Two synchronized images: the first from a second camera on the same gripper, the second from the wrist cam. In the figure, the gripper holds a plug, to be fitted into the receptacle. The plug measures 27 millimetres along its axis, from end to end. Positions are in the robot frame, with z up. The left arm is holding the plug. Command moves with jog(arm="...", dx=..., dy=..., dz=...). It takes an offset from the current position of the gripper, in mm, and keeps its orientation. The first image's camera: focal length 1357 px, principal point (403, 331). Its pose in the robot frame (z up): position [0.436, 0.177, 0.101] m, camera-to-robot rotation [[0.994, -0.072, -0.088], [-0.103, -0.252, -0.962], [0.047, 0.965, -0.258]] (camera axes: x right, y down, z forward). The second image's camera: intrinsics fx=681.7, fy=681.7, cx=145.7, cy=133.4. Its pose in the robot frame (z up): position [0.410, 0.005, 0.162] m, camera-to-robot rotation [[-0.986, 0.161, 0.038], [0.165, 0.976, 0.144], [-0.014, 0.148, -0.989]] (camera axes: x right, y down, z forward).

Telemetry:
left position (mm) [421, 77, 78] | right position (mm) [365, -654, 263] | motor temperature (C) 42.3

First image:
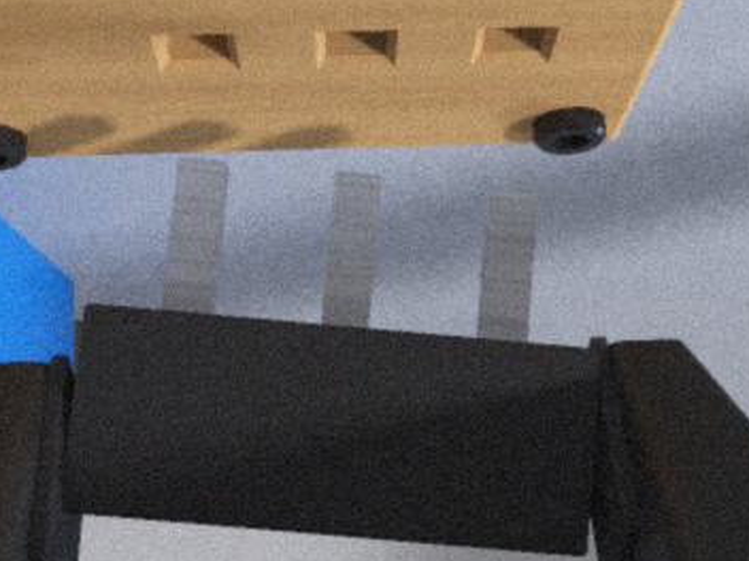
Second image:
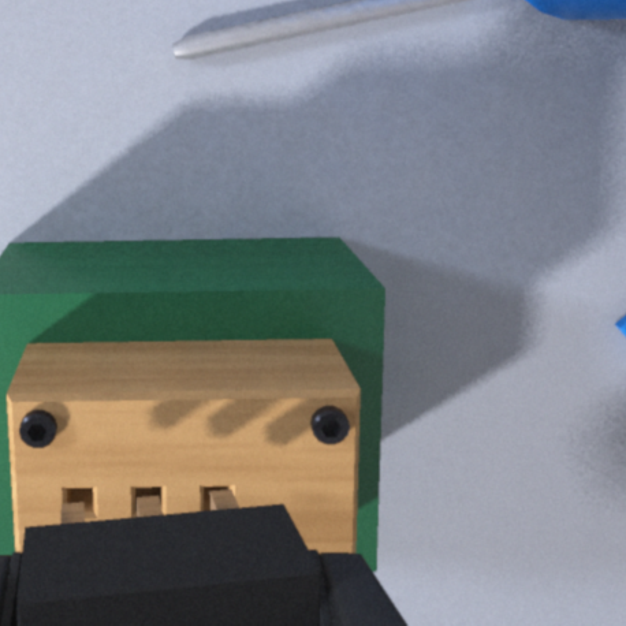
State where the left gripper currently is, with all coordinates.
[421, 77, 78]
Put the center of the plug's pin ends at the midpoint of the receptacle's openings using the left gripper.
jog(arm="left", dx=1, dy=5, dz=-8)
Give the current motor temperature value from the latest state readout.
42.3 C
